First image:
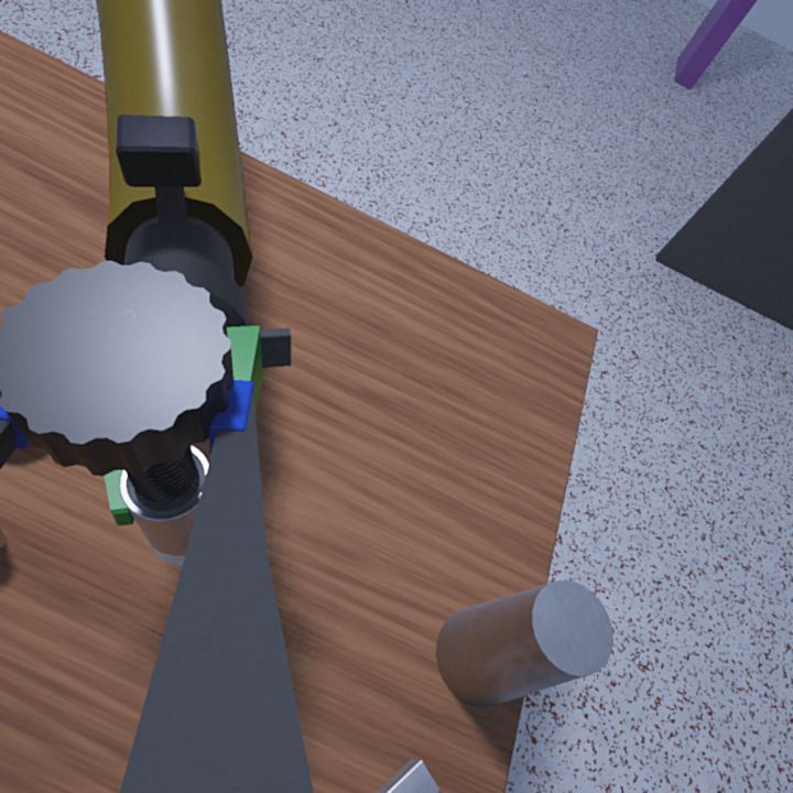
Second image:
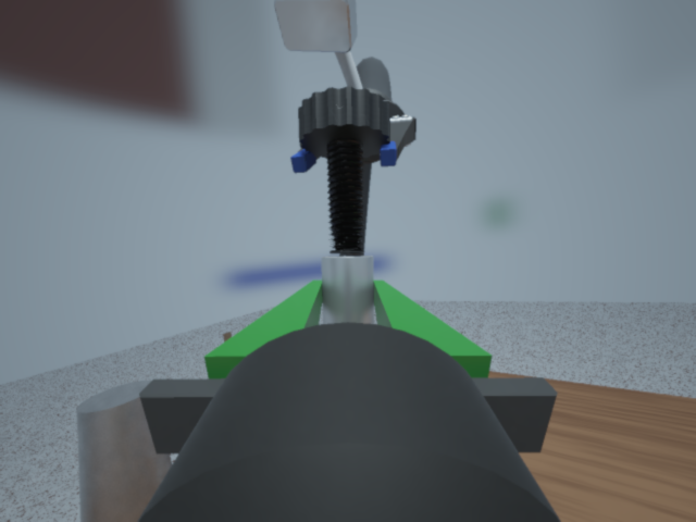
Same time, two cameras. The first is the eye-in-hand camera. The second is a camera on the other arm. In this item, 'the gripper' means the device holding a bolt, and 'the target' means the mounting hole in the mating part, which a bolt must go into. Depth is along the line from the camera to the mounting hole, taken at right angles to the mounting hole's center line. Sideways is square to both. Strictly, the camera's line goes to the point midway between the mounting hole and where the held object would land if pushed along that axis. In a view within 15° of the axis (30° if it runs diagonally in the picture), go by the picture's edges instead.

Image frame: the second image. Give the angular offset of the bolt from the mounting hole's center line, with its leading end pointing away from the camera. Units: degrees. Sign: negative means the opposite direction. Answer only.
0
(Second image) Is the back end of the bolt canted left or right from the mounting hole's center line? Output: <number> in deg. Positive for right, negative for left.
0
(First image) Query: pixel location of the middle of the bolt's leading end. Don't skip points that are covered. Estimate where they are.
(165, 476)
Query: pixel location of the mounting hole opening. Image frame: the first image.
(166, 478)
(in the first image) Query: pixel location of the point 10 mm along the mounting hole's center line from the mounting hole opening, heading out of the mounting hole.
(161, 466)
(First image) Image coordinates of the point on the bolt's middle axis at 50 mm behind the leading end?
(135, 399)
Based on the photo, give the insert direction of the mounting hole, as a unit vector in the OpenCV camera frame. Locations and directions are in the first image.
[-0.19, 0.51, 0.84]
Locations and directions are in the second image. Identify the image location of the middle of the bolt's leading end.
(347, 253)
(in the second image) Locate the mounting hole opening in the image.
(347, 256)
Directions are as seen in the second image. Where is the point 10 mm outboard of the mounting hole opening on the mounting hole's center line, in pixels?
(347, 237)
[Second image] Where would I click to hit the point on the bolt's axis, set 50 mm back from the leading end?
(345, 159)
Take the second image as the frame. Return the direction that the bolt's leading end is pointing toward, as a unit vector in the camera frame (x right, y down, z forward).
[0.02, 1.00, 0.04]
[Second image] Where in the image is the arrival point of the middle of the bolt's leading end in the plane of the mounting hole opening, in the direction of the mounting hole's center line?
(347, 256)
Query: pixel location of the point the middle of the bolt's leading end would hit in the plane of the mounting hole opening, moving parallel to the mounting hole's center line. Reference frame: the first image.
(166, 478)
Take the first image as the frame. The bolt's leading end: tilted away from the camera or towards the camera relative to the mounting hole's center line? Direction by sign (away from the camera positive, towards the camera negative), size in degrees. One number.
0
